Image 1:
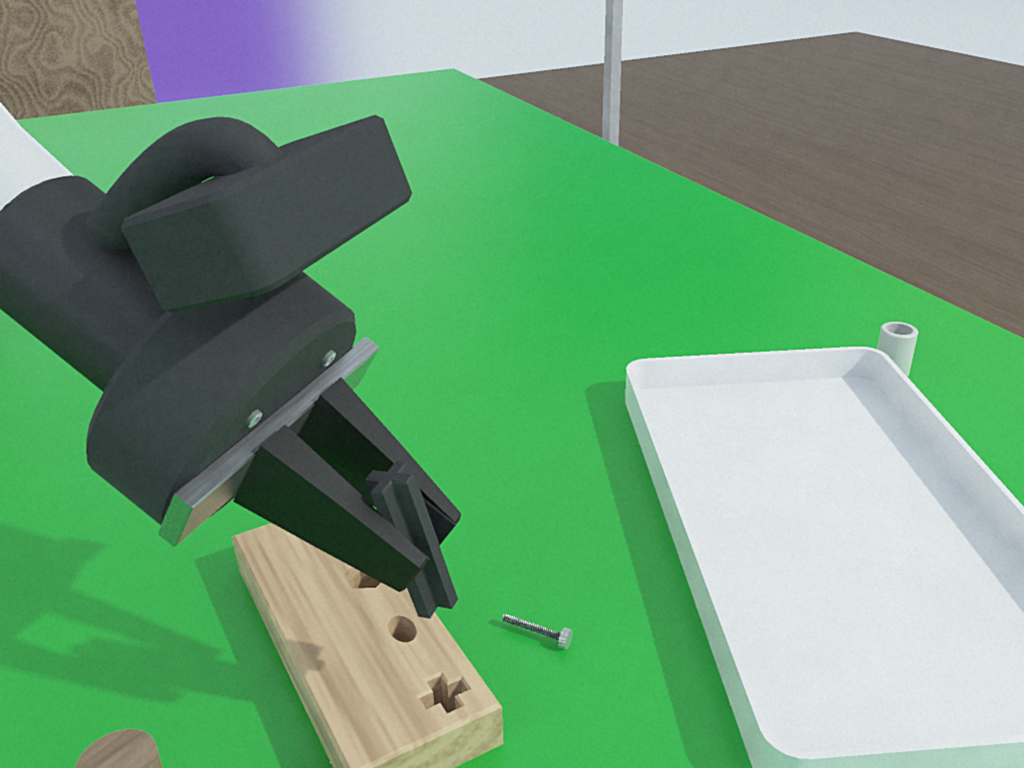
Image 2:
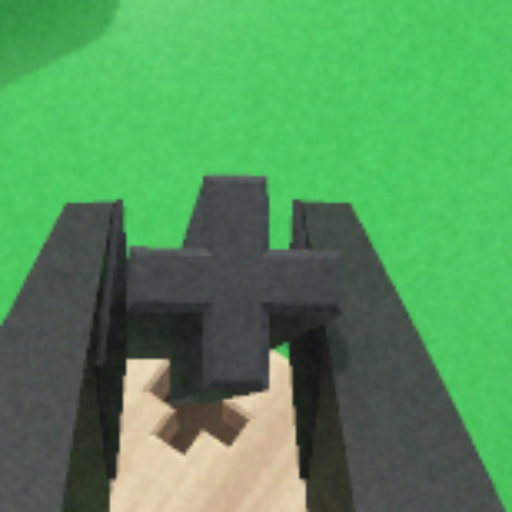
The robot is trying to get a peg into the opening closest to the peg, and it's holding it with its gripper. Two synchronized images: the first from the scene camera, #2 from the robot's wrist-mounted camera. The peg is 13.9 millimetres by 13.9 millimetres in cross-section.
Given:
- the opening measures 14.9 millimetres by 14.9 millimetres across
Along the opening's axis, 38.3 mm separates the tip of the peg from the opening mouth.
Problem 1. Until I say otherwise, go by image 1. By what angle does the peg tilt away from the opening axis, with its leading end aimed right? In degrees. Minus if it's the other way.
12

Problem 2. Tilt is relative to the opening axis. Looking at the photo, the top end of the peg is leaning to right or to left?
left

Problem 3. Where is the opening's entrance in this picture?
[443, 692]

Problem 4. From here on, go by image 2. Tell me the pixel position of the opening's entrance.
[198, 405]

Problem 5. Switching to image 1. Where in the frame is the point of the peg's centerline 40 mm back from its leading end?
[397, 498]

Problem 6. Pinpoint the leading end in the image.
[435, 602]

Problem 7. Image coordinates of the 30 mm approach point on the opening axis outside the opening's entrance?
[437, 622]

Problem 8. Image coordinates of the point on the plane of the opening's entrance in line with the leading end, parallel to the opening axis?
[443, 692]

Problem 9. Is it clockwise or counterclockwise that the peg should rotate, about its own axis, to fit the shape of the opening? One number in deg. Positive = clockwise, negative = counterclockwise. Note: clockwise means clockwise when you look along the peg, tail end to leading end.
35

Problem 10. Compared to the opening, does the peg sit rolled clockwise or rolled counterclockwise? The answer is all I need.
Counterclockwise

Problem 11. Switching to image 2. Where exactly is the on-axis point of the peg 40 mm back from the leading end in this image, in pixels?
[224, 295]

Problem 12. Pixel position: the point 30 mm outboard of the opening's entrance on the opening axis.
[191, 358]

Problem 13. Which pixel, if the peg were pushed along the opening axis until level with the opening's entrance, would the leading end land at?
[198, 405]

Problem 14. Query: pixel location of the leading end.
[188, 341]

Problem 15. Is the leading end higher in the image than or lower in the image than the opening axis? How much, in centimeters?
0.0 cm
